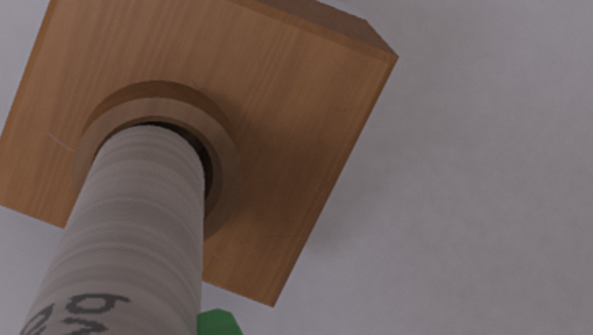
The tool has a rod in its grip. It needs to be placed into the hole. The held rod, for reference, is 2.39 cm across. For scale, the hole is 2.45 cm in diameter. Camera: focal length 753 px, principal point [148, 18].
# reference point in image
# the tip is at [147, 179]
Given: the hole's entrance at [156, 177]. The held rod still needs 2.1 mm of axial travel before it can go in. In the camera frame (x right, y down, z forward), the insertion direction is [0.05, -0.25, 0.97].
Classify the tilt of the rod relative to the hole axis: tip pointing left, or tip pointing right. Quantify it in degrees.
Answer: Right, 2.1 degrees

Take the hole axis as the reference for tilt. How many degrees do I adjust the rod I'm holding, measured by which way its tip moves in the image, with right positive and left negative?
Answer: -2.1°
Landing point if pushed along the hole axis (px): [148, 175]

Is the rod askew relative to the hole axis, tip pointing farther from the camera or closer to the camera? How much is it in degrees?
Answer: Farther, 4.6 degrees

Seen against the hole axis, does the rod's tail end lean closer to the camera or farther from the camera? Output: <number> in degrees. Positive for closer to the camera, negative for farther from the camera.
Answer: 4.6
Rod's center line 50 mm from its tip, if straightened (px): [128, 334]
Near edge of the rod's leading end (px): [153, 126]
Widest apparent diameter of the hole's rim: 114 px
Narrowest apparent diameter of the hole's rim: 103 px

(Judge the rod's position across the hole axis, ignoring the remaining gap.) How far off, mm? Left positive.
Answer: 1.8 mm
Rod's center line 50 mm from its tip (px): [119, 308]
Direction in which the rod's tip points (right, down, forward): [0.08, -0.16, 0.98]
